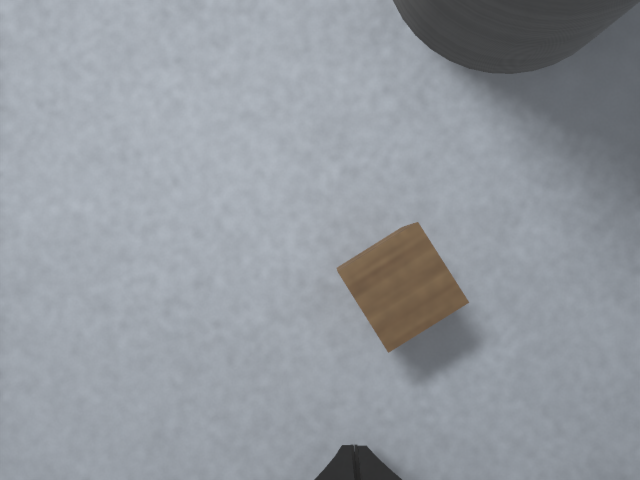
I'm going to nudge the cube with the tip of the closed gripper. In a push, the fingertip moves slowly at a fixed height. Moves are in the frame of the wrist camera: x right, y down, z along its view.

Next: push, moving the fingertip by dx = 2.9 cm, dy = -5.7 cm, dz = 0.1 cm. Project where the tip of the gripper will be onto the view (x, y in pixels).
(446, 277)

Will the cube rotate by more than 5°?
Yes
